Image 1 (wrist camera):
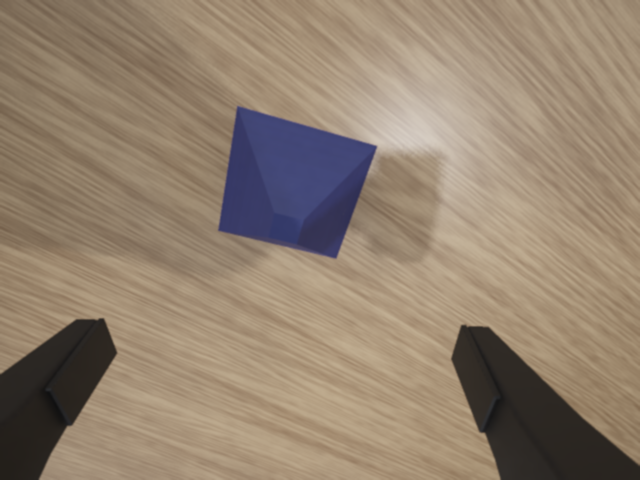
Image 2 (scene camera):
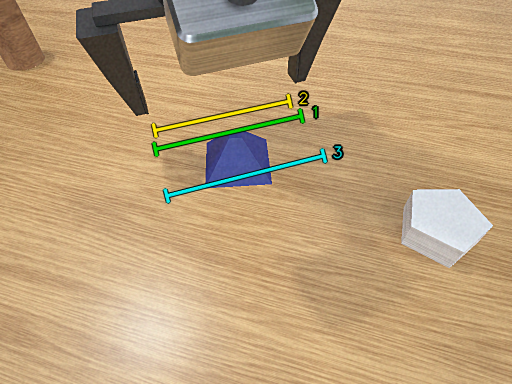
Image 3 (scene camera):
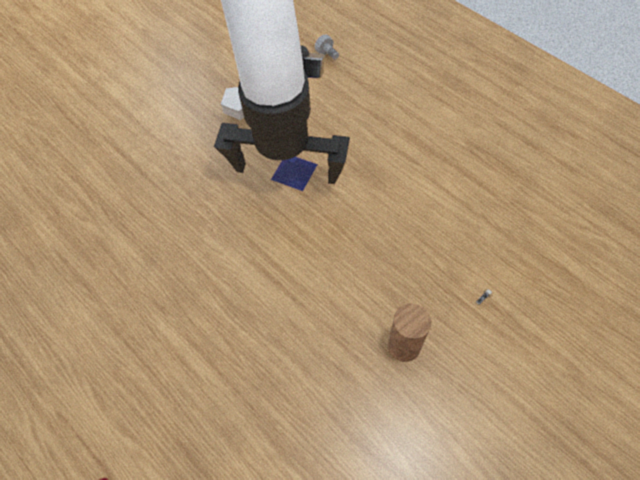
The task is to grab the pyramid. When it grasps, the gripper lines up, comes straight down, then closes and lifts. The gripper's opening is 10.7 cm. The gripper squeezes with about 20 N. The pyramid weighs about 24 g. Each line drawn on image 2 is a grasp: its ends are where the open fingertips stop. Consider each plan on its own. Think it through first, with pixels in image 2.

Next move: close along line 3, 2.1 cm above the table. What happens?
Open fingertips: [166, 195] and [323, 155]
Way in: clear.
Between the pads: nothing. They close 1.4 cm to the side of it.
Answer: The fingers miss it, and close on air.

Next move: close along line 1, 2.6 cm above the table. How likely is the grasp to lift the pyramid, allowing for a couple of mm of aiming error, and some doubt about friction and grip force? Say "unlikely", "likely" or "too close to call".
Open fingertips: [155, 149] and [301, 115]
Way in: clear.
The fingers overlap it by 0.2 cm from their tips.
They meet a corner or a slope.
That's too steep for friction to hold.
Answer: unlikely
